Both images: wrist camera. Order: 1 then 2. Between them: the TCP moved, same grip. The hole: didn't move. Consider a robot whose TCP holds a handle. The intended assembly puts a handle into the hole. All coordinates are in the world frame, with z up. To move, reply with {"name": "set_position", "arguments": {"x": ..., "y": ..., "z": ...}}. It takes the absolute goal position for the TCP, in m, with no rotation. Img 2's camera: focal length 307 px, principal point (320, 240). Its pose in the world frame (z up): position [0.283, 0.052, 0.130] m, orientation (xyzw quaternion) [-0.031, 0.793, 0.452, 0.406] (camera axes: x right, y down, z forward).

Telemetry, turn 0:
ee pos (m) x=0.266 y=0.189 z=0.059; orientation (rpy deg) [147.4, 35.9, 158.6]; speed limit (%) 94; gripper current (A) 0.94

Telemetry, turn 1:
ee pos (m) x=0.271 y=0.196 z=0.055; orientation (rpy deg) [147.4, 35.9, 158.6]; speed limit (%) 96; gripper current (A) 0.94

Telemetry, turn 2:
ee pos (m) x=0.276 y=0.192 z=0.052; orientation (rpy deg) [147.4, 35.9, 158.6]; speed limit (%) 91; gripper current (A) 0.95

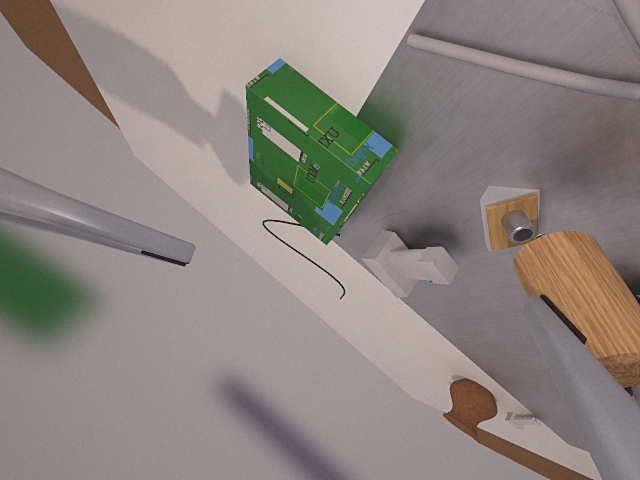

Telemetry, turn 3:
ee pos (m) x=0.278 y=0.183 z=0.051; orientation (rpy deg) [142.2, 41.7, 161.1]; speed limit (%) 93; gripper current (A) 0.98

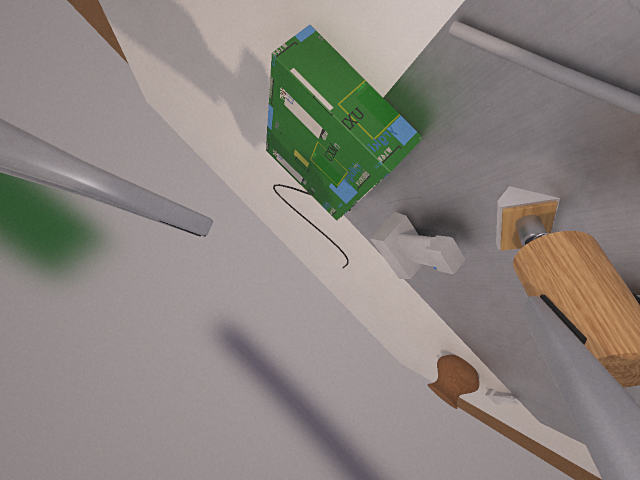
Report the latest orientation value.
[142.2, 41.7, 161.1]
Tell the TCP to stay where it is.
{"name": "set_position", "arguments": {"x": 0.278, "y": 0.183, "z": 0.051}}
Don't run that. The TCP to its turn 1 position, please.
{"name": "set_position", "arguments": {"x": 0.271, "y": 0.196, "z": 0.055}}
